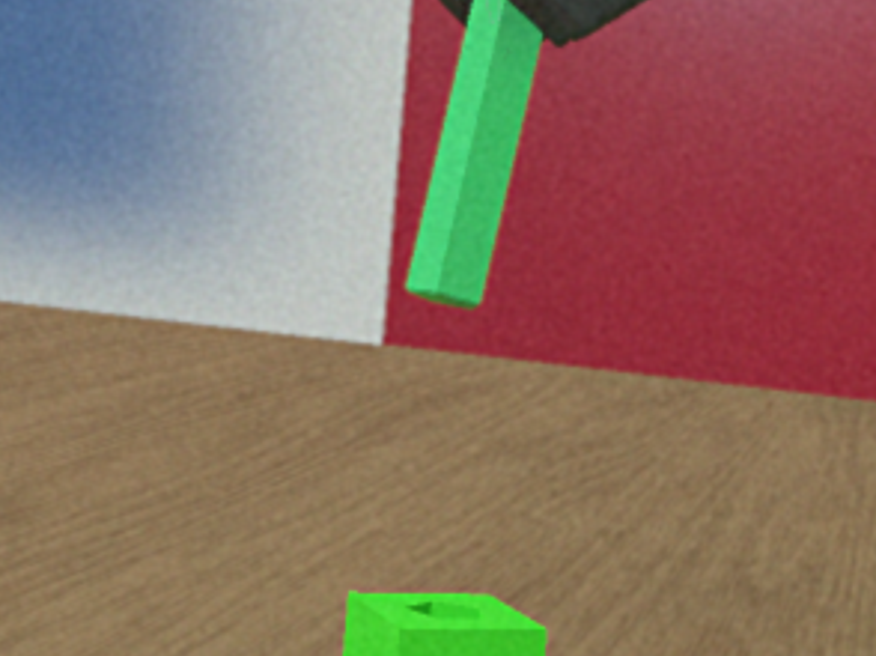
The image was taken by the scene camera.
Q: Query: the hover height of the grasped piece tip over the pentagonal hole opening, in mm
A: 28.7 mm
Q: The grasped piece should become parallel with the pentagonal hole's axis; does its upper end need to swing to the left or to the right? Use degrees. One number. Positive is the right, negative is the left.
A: -8
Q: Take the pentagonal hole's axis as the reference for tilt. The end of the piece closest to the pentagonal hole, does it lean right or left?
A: It leans left.
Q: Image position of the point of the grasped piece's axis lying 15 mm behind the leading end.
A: (482, 139)
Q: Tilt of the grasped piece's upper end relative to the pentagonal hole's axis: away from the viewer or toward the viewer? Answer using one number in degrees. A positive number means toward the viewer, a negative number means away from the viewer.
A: -11
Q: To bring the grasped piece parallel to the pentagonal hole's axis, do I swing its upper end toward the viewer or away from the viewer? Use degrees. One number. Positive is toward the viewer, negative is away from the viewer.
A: 11
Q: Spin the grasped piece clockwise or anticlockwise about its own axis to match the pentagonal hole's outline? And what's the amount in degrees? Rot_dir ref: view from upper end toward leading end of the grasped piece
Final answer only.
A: Clockwise, 1°
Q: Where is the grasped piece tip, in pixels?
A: (444, 300)
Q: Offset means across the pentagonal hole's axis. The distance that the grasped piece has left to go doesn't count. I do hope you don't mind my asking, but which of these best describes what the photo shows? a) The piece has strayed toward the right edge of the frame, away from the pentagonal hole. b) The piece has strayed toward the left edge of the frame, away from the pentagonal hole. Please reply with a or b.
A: b
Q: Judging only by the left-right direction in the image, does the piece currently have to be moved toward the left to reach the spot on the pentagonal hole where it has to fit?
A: No
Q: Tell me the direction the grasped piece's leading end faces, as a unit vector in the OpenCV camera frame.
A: [-0.23, 0.97, -0.03]
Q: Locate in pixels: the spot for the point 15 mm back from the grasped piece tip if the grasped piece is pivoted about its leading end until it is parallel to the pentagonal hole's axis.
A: (460, 132)
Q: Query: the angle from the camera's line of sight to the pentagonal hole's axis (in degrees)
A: 78°
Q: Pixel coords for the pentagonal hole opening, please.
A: (446, 610)
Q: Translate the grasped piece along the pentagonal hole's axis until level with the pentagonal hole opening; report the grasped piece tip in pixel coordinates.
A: (416, 609)
